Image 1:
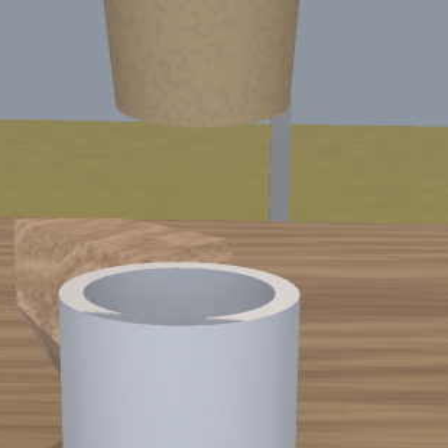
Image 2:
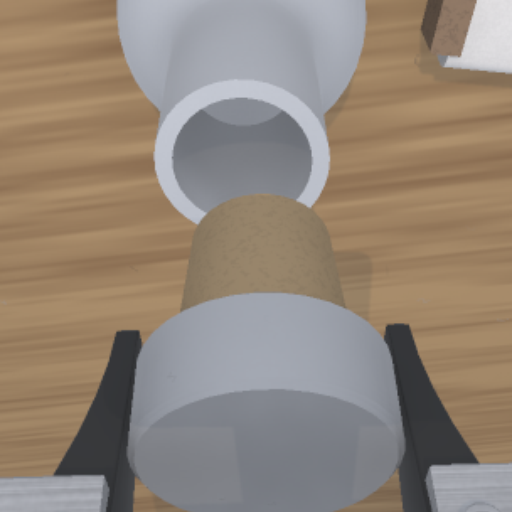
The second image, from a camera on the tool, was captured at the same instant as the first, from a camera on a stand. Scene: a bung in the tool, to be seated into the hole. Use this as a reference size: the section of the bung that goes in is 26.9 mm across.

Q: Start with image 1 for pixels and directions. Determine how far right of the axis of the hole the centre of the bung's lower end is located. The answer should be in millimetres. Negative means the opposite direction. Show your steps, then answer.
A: Tip at (202, 103), hole at (179, 291)
Gap along the axis ≈ 26.7 mm
Pushed straight in, it lands at (201, 293)
Its miss has a component of 22.0 px right
Scale that way ≈ 7.02 px/mm
Offset = 22.0 / 7.02 = 3.1 mm
Final answer: +3.1

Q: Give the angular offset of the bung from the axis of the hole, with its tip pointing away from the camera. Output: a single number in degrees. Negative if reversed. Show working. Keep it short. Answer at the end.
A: If it were straight, the bung would be seen about 82° from end-on
It's seen about 75° from end-on
Its back end leans 82 - 75 = 7° closer to the camera, so its tip points farther from the camera
Final answer: +7
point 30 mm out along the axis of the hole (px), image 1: (179, 77)
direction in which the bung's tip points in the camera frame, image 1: [-0.01, 0.89, 0.45]
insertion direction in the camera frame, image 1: [-0.02, 0.94, 0.35]
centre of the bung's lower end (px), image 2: (261, 248)
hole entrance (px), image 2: (242, 164)
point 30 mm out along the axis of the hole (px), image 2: (242, 259)
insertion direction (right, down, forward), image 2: [-0.03, -0.72, 0.70]
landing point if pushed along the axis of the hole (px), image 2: (258, 165)

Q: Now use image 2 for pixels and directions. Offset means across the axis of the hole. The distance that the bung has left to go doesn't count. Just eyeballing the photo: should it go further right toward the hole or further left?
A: It should go further left.

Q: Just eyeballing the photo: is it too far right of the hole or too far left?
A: It's too far right.
